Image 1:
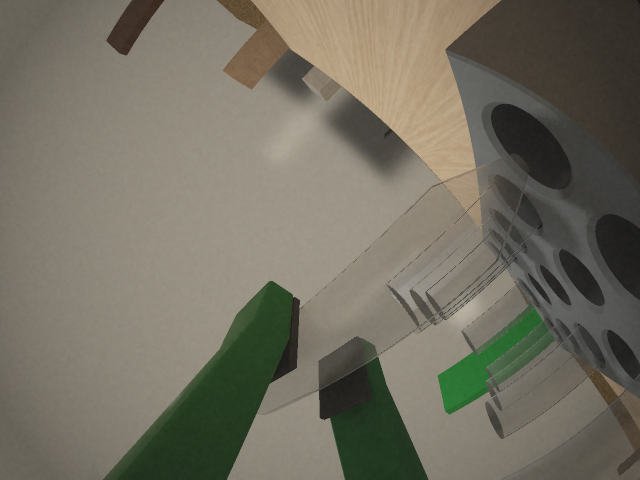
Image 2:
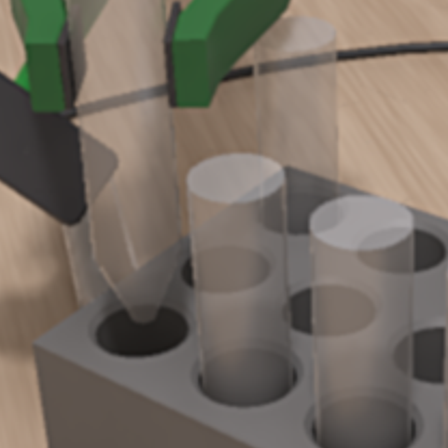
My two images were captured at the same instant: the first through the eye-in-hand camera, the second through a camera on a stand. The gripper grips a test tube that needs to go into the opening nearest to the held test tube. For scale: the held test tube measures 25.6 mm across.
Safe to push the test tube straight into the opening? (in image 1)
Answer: Yes. It's lined up and straight, so push it straight in.
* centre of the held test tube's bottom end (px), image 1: [520, 163]
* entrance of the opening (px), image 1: [526, 152]
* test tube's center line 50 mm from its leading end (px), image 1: [388, 292]
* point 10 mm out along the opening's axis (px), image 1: [504, 177]
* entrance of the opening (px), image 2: [141, 325]
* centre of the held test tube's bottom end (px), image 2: [143, 316]
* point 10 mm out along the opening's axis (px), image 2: [138, 297]
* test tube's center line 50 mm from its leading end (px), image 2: [130, 168]
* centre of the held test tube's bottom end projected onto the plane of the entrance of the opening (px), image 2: [144, 326]
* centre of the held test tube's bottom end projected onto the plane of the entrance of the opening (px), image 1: [526, 155]
